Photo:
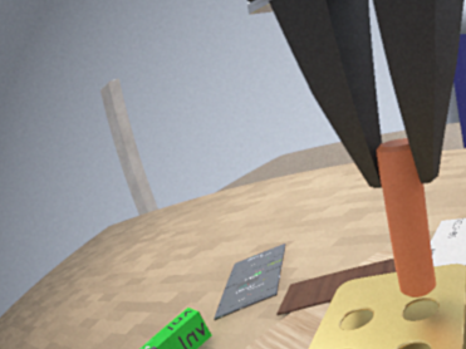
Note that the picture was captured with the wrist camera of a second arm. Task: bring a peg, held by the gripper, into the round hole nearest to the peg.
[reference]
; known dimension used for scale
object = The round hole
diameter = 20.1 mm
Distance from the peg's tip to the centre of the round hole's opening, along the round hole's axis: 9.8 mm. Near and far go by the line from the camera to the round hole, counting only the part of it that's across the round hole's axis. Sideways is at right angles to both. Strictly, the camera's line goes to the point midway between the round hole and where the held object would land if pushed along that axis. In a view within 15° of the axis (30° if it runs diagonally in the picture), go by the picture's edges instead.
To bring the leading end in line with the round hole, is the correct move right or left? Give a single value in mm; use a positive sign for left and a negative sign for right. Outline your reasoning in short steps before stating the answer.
Leading end at (418, 289), round hole at (419, 308)
Gap along the axis ≈ 9.8 mm
Pushed straight in, it lands at (423, 304)
Its miss has a component of 4.2 px right
Scale that way ≈ 1.86 px/mm
Offset = 4.2 / 1.86 = 2.3 mm
Final answer: +2.3
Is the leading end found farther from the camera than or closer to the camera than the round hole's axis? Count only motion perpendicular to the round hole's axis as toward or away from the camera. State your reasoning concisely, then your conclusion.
Leading end at (418, 289), round hole at (419, 308)
Gap along the axis ≈ 9.8 mm
Pushed straight in, it lands at (423, 304)
Its miss has a component of 3.3 px farther from the camera
Scale that way ≈ 0.99 px/mm
Offset = 3.3 / 0.99 = 3.3 mm
Final answer: Farther
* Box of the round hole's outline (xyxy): [401, 298, 438, 320]
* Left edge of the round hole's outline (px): (402, 314)
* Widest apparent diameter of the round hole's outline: 37 px
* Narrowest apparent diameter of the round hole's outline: 20 px
